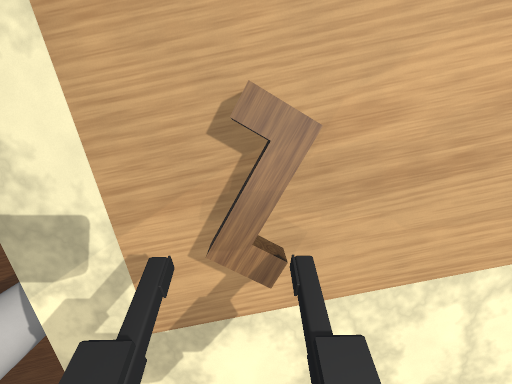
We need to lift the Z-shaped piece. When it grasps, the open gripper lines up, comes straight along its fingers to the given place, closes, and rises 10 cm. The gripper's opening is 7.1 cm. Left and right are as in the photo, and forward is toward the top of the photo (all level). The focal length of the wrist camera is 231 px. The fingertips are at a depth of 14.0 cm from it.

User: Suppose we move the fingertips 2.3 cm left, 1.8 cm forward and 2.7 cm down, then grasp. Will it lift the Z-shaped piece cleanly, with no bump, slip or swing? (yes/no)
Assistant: no
